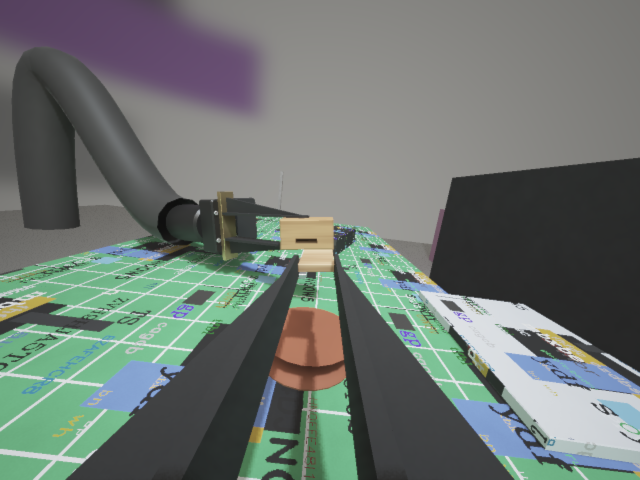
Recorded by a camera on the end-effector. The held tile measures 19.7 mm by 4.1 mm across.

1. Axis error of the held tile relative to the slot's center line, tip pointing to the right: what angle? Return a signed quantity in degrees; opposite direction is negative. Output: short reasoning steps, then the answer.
Tip at (318, 252)
30 mm back along its center line: (316, 264)
If it were straight, that would be at (316, 264)
The difference has a component of 0.2 px to the left
At about 1.74 px/mm, that's 0.2 / 1.74 = 0.1 mm
Its tail end leans asin(0.1 / 30) = 0° that way
=> 0

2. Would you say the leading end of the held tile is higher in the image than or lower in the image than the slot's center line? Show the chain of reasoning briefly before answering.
Tip at (318, 252), slot at (306, 241)
Gap along the axis ≈ 54.3 mm
Pushed straight in, it lands at (319, 238)
Its miss has a component of 2.5 px toward the top of the picture
Scale that way ≈ 1.05 px/mm
Offset = 2.5 / 1.05 = 2.4 mm
=> Higher

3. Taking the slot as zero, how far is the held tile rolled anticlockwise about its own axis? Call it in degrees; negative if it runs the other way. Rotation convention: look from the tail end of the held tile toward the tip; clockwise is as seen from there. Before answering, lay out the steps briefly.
Across its tip, its midline runs from (304, 252) to (332, 252)
Matched to the slot, that would run from (304, 252) to (332, 252)
So it's rolled about 0°
=> 0

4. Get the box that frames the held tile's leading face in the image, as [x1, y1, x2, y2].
[304, 249, 332, 255]

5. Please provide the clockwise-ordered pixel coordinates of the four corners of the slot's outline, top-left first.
(295, 238), (317, 238), (317, 243), (295, 243)

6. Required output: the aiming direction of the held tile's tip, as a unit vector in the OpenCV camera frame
[0.02, -0.19, 0.98]

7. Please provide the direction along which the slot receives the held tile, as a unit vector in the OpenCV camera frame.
[0.02, -0.18, 0.98]

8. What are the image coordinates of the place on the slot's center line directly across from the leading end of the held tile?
(300, 255)
